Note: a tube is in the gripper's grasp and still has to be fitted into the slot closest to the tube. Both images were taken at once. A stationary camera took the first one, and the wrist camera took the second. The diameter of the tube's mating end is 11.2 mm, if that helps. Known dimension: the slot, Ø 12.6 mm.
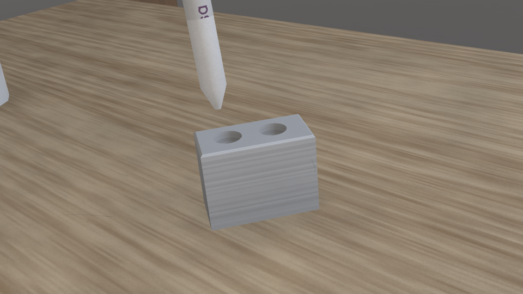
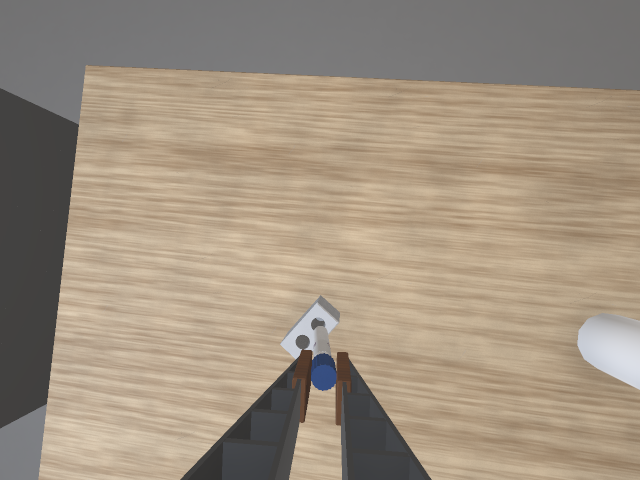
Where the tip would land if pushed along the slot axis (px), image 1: x=221, y=136

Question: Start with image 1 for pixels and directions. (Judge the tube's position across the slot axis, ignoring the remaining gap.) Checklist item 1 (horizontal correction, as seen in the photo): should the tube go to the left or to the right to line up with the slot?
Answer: Right

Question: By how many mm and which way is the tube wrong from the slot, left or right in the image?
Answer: 3 mm left

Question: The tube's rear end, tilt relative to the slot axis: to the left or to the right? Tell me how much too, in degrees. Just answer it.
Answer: Left, 3 degrees
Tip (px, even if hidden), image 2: x=320, y=328
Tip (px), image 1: x=218, y=108
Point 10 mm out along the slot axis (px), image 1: x=224, y=116

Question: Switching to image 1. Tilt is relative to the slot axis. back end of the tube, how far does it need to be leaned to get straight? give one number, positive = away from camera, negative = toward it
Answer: -5°

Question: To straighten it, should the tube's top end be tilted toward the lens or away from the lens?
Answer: Toward the lens, 5 degrees.
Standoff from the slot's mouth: 13 mm

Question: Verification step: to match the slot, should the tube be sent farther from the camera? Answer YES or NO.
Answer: NO
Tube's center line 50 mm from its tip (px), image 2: x=322, y=354
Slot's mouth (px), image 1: x=227, y=137
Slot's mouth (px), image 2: x=318, y=324
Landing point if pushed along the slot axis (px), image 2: x=321, y=324
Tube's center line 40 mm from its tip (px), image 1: x=199, y=15
